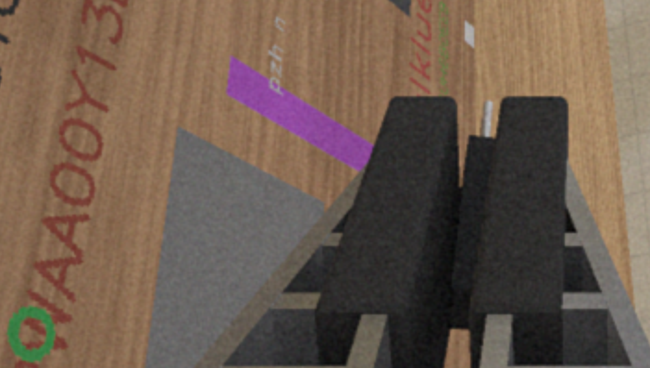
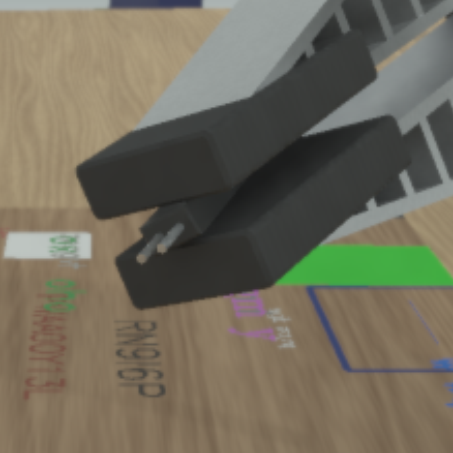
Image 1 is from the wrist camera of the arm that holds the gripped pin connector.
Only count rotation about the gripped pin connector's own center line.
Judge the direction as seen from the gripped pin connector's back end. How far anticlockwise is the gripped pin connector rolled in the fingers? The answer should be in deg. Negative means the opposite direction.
-9
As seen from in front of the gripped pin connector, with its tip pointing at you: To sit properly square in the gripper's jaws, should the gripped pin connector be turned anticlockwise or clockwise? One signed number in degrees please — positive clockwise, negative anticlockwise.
9
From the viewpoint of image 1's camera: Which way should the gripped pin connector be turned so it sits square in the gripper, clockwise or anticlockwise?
anticlockwise
